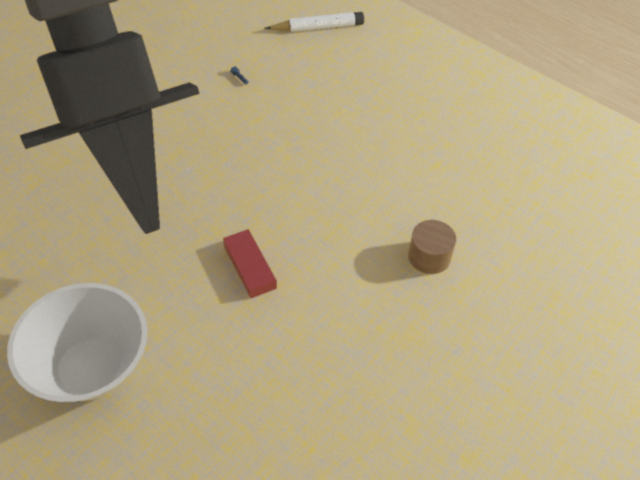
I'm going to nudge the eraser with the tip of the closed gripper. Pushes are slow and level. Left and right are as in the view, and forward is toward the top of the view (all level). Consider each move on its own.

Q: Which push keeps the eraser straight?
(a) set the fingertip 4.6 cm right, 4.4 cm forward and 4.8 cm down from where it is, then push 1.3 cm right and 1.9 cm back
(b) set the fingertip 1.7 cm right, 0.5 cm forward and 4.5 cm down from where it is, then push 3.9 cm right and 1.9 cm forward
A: (a)

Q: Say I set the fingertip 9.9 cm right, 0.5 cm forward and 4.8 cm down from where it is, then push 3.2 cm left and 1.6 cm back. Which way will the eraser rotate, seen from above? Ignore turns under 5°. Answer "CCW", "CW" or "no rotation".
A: CW

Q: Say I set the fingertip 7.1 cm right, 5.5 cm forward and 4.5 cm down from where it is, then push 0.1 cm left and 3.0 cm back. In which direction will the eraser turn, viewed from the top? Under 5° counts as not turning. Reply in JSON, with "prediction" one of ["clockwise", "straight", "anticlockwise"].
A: {"prediction": "anticlockwise"}
